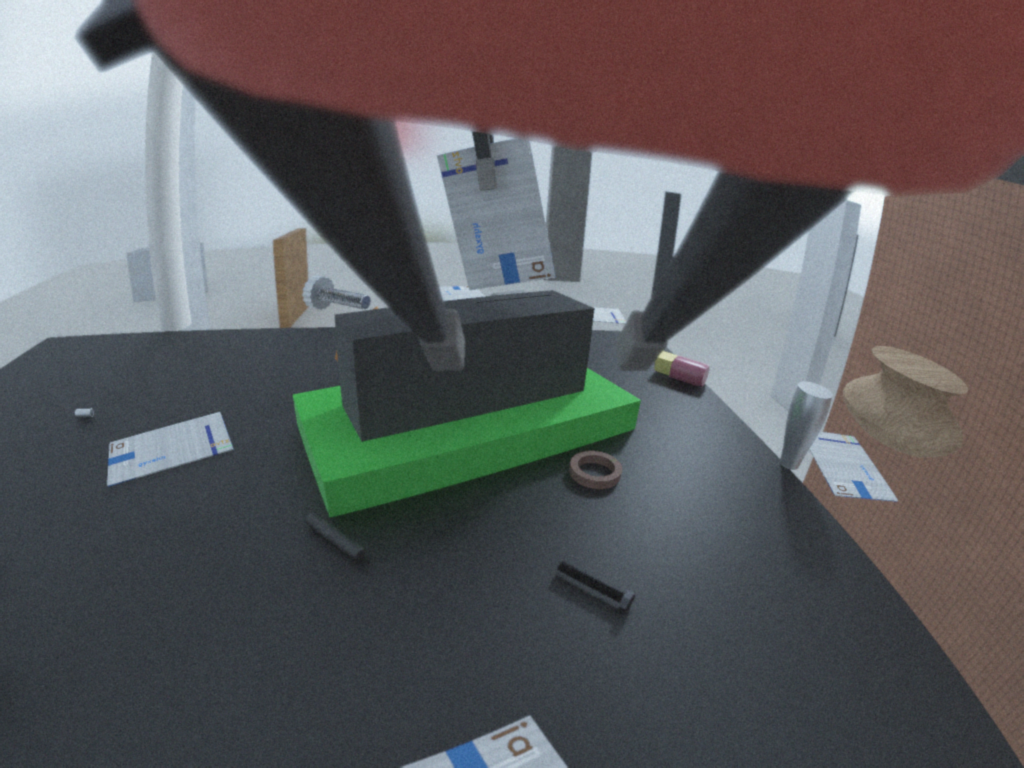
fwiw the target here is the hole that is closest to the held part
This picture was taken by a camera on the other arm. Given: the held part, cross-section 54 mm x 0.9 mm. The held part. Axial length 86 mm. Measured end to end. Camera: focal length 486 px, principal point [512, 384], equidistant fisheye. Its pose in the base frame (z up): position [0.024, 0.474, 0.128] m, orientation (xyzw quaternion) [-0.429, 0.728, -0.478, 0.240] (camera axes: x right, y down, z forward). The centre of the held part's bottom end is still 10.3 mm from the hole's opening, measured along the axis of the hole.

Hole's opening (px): [516, 298]
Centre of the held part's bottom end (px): [511, 283]
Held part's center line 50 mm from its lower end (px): [494, 204]
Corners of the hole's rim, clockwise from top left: [476, 302], [550, 294], [552, 295], [478, 302]
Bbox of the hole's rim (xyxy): [476, 294, 552, 302]
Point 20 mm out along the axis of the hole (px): [518, 267]
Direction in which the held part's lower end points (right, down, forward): [0.20, 0.86, 0.48]
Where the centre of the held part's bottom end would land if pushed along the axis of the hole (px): [510, 300]
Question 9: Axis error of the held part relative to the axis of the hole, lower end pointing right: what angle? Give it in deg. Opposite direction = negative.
15
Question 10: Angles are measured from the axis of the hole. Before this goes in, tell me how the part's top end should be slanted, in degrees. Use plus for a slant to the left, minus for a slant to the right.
-15°
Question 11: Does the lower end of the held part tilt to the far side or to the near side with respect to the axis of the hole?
Far side
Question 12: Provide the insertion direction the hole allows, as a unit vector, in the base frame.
[0.00, 0.00, -1.00]
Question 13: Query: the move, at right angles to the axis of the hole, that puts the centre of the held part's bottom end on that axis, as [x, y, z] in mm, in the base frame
[2.1, -5.2, 0.0]
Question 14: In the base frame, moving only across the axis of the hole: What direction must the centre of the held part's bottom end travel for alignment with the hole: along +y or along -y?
-y
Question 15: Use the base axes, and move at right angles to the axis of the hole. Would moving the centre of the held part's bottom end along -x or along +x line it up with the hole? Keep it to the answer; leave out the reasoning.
+x
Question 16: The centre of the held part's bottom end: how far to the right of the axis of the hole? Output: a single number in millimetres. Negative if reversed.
-3.3
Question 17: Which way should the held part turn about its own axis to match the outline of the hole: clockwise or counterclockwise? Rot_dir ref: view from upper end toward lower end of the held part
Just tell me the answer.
Counterclockwise
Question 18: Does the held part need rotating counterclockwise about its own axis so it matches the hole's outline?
Yes
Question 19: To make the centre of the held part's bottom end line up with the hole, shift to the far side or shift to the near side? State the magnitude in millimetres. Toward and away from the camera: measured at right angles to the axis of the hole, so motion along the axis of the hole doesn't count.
Can't tell exactly from this view: somewhere between 2.0 mm to the far side and 13.0 mm to the far side. A closer look or another angle would help.
